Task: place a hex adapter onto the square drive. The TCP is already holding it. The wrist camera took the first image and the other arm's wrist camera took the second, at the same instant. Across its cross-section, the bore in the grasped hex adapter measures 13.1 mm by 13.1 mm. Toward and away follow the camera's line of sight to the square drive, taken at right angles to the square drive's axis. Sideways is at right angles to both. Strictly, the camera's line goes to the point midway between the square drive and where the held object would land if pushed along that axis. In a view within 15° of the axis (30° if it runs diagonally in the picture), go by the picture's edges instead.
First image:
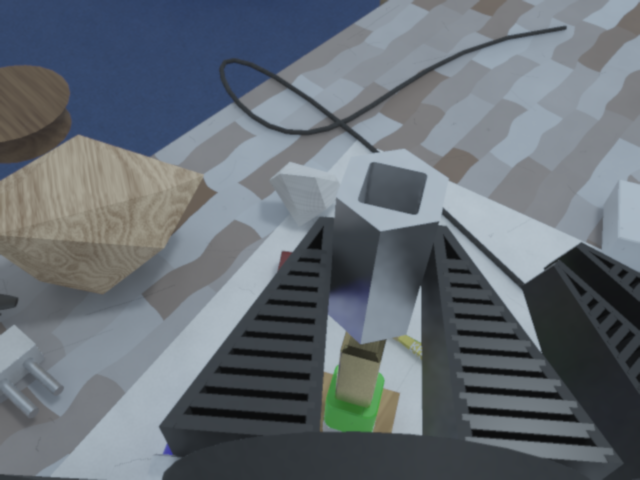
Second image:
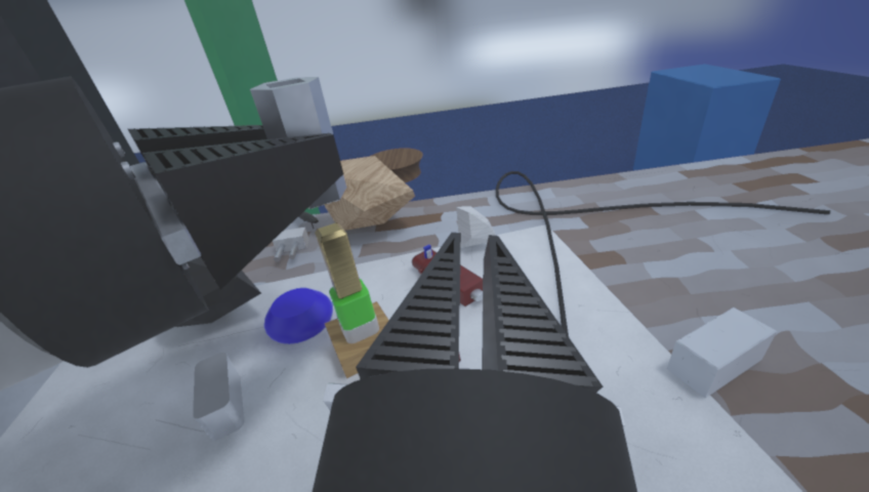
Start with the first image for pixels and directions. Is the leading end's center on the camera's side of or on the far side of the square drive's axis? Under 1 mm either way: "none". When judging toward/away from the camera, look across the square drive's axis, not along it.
none
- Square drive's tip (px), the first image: (365, 336)
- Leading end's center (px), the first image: (371, 305)
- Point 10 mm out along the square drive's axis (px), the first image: (368, 319)
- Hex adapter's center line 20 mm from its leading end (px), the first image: (379, 262)
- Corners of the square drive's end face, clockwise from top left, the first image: (352, 317), (386, 326), (378, 356), (344, 346)
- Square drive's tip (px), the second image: (329, 229)
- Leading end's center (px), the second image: (319, 196)
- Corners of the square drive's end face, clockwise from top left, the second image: (315, 228), (337, 221), (343, 230), (321, 237)
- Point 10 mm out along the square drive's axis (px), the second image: (323, 210)
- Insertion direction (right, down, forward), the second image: [0.11, 0.83, 0.54]
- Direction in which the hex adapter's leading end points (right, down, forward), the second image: [0.11, 0.83, 0.54]
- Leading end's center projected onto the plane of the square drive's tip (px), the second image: (329, 229)
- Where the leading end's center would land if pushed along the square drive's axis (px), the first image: (365, 336)
